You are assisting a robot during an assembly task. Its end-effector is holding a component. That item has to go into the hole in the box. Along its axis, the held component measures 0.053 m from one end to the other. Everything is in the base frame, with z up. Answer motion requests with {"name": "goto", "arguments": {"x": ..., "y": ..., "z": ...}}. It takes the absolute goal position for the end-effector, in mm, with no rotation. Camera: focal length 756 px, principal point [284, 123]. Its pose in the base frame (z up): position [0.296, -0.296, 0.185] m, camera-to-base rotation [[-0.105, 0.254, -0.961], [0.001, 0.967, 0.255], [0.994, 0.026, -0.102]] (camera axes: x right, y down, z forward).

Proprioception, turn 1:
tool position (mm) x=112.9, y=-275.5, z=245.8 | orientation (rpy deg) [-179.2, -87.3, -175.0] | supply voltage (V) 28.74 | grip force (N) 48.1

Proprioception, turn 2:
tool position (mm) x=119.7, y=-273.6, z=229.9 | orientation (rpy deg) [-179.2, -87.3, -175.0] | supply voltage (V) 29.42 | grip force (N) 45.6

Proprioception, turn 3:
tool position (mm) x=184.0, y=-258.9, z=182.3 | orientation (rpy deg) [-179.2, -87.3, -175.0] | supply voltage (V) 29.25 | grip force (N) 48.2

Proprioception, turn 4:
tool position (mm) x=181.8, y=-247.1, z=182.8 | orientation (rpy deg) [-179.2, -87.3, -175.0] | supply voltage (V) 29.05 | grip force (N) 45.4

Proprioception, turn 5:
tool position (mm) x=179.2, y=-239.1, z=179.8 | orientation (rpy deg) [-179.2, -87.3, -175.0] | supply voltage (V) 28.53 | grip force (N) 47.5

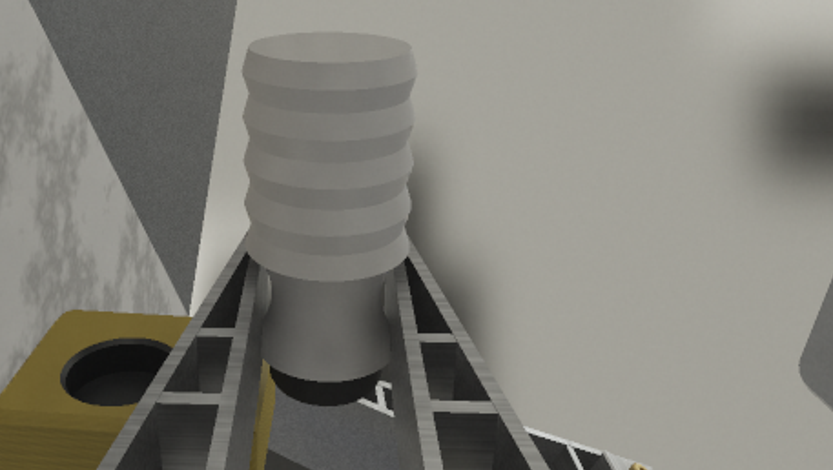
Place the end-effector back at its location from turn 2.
{"name": "goto", "arguments": {"x": 119.7, "y": -273.6, "z": 229.9}}
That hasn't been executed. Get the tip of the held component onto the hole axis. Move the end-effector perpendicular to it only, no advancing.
{"name": "goto", "arguments": {"x": 179.9, "y": -239.7, "z": 146.4}}
